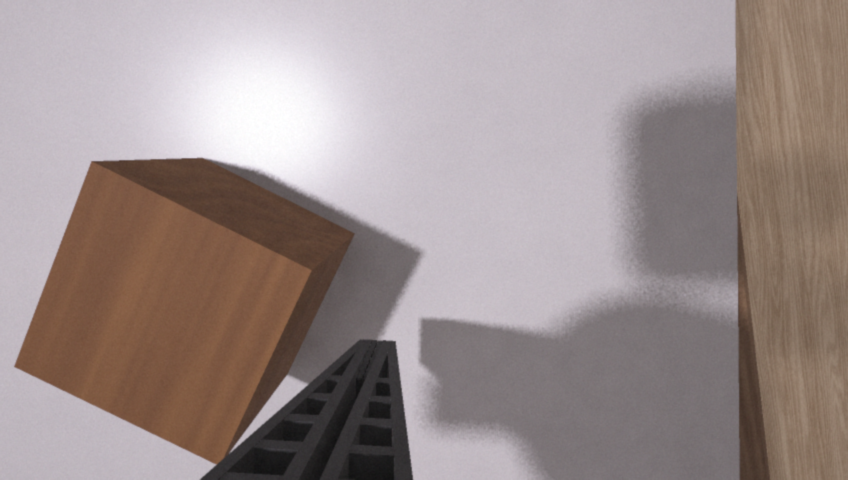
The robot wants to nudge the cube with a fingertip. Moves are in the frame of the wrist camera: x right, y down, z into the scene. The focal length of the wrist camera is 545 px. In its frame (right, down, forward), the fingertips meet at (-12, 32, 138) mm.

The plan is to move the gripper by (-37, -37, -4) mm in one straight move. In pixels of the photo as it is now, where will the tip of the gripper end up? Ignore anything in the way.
(226, 220)

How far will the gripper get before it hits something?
About 13 mm

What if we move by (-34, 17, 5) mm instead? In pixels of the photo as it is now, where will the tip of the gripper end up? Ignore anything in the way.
(249, 427)

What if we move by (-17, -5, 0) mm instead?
(311, 345)

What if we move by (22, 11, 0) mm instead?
(464, 411)

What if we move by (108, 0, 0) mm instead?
(802, 366)

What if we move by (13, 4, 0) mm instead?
(426, 380)

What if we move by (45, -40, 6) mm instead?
(550, 211)
